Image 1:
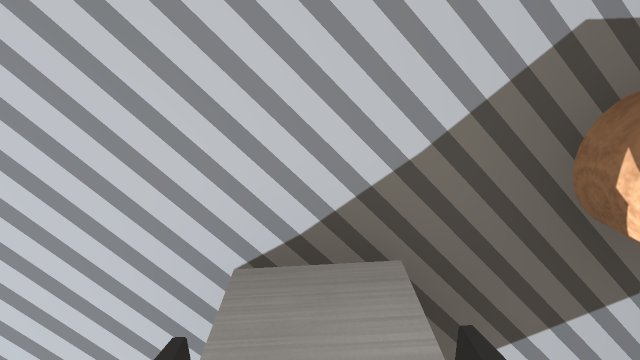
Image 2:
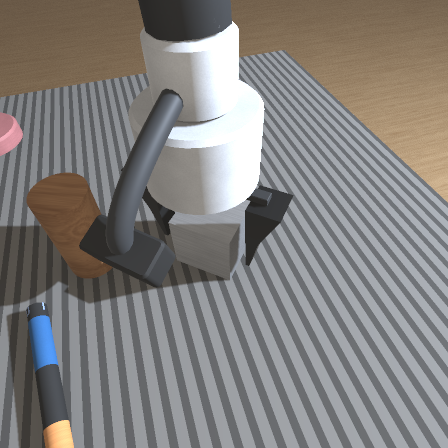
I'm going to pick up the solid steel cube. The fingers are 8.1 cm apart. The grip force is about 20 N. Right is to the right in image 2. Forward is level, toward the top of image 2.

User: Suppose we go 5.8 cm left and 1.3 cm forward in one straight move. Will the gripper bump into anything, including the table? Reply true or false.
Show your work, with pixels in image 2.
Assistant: Path of the gripper's tip: (209, 244) to (150, 234)
Height above the table: 1.9 cm to 1.9 cm
After 1.2 cm, a finger hits the solid steel cube at (230, 240).
Answer: true
